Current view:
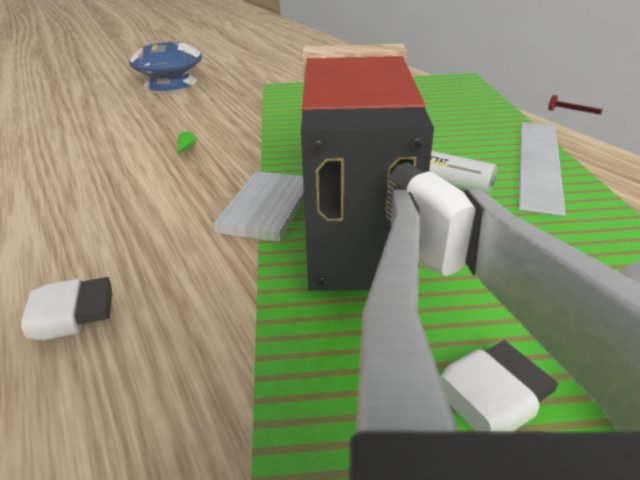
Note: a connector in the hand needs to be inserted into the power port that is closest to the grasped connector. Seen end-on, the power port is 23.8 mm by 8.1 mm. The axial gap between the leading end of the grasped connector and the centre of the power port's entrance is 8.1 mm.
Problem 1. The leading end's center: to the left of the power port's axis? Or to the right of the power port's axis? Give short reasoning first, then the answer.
Leading end at (395, 195), power port at (400, 189)
Gap along the axis ≈ 8.1 mm
Pushed straight in, it lands at (393, 183)
Its miss has a component of 5.4 px to the left
Scale that way ≈ 2.86 px/mm
Offset = 5.4 / 2.86 = 1.9 mm
Answer: Left
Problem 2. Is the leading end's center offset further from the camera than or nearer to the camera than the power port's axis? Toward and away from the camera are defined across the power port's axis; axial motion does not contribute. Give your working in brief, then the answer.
Leading end at (395, 195), power port at (400, 189)
Gap along the axis ≈ 8.1 mm
Pushed straight in, it lands at (393, 183)
Its miss has a component of 7.4 px nearer to the camera
Scale that way ≈ 2.44 px/mm
Offset = 7.4 / 2.44 = 3.0 mm
Answer: Nearer
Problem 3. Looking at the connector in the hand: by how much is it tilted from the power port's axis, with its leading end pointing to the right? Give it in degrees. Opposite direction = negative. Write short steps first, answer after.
Leading end at (395, 195)
30 mm back along its center line: (455, 239)
If it were straight, that would be at (407, 246)
The difference has a component of 48.7 px to the right
At about 3.47 px/mm, that's 48.7 / 3.47 = 14.0 mm
Its back end leans asin(14.0 / 30) = 28° that way, so its leading end points to the left
Answer: -28
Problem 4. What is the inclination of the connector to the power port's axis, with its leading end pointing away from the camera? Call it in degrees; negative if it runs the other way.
-10
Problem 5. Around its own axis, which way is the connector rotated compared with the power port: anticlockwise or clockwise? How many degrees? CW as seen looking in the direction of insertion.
Clockwise, 1°
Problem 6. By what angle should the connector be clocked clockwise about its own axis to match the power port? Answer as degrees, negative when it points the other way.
-1
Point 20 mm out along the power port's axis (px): (407, 219)
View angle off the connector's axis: 48°
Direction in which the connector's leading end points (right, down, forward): [-0.47, -0.50, 0.72]
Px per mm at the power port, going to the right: 2.9
